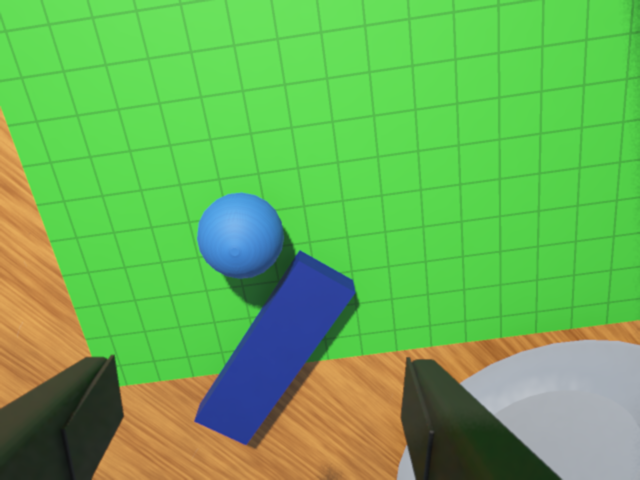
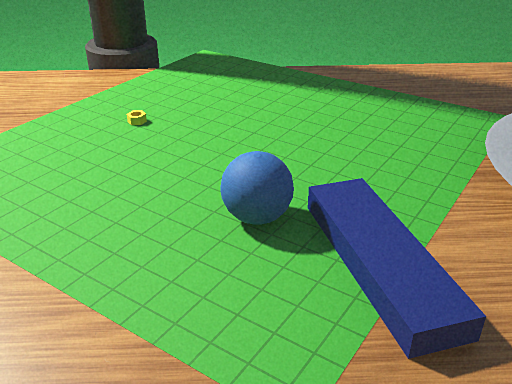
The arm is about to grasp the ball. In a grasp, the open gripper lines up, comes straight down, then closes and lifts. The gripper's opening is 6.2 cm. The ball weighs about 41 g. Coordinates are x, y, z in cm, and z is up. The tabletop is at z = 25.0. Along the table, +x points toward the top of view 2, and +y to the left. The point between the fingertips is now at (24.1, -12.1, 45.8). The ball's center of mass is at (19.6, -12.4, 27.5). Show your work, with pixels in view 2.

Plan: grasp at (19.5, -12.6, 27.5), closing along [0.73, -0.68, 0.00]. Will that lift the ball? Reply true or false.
Open fingertips: (228, 208) and (289, 173)
Their height above the table: 2.5 cm
Way in: clear.
The fingers overlap it by 2.6 cm from their tips.
Width at the pads: 5.0 cm
Once gripped, the pads press on it head-on.
Weight: about 41 g
Center of mass: (257, 187), 0.3 cm horizontally from the middle of where it's gripped
The pads can hold that.
Answer: true
